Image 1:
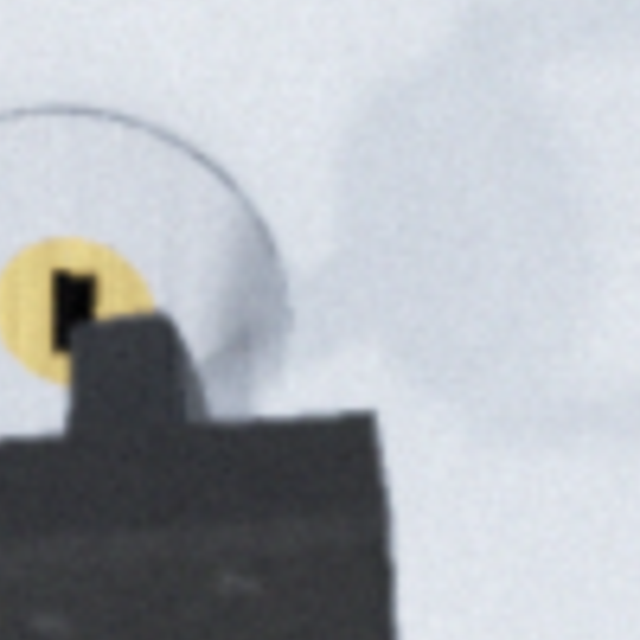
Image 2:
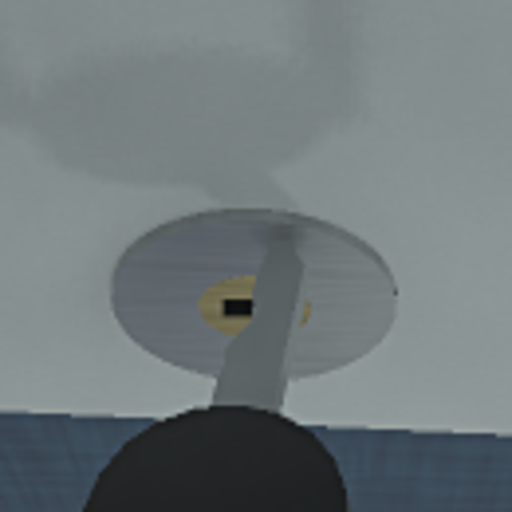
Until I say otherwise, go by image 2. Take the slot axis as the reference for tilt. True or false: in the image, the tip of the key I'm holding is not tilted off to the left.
True
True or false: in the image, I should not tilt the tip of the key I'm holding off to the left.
False
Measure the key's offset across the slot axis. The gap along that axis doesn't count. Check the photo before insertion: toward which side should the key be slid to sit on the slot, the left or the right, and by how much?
The left, 2.8 mm
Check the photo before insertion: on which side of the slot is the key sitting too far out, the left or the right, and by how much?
The right, 2.8 mm
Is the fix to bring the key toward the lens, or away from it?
Away from the lens, 11.6 mm.
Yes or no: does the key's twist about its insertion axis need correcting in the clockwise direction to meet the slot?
Yes
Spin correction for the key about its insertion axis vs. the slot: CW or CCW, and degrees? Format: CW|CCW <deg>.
CW 15.0
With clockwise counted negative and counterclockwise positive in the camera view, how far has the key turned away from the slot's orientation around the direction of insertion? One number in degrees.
+15.0°
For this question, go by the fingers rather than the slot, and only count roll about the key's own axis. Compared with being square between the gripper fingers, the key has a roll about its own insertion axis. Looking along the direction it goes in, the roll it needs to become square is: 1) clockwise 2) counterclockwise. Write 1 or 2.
1
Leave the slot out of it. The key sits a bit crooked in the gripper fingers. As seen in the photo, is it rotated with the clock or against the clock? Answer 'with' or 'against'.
against
